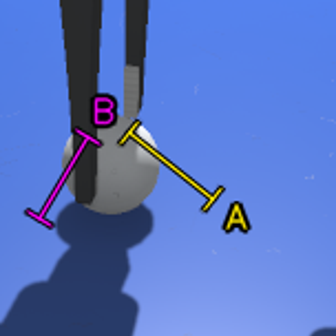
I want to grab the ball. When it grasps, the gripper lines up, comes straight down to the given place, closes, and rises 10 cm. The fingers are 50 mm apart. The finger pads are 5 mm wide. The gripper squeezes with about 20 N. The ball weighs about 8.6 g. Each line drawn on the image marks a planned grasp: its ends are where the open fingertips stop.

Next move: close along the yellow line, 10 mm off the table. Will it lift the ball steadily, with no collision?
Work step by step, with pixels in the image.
Open fingertips: [129, 132] and [212, 199]
Way in: clear.
Between the pads: nothing. They close 4 mm to the side of it.
Answer: No
